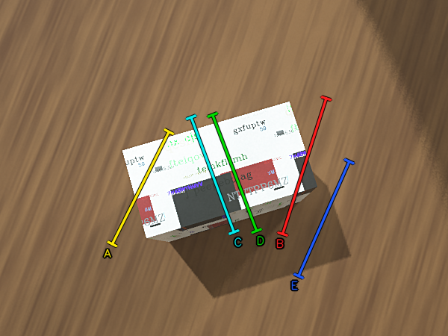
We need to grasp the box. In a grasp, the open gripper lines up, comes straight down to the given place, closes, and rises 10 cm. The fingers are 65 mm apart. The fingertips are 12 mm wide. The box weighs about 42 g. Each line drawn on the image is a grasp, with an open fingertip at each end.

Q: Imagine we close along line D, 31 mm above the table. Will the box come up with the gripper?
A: Yes
